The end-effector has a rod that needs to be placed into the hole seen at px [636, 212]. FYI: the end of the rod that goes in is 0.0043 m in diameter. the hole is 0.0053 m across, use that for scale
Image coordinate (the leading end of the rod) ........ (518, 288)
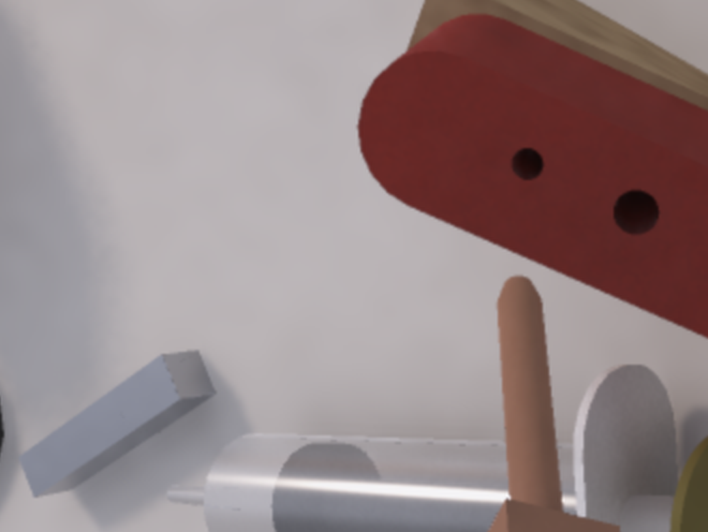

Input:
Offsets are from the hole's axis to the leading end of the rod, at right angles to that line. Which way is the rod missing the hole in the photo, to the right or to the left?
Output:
It's missing it to the left.
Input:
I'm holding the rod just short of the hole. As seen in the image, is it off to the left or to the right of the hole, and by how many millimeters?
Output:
To the left, 9.1 mm
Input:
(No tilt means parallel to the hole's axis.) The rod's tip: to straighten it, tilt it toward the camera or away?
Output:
Away, by 15°.
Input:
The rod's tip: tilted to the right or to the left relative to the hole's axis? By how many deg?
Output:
left, 15°
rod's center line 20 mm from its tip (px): (529, 425)
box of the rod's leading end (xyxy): [502, 275, 533, 300]
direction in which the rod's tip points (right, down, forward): [-0.05, -0.68, 0.73]
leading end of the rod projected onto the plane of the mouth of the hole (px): (555, 204)
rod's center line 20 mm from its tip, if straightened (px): (485, 361)
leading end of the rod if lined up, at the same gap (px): (615, 297)
